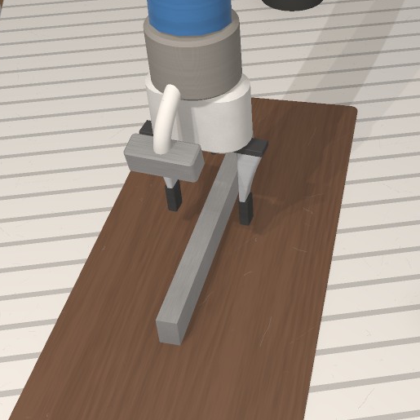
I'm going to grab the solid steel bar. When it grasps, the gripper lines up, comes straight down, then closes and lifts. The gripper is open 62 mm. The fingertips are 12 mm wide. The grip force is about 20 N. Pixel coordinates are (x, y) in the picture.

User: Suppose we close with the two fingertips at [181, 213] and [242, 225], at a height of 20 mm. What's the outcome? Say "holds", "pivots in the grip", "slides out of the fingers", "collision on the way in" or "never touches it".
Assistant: holds
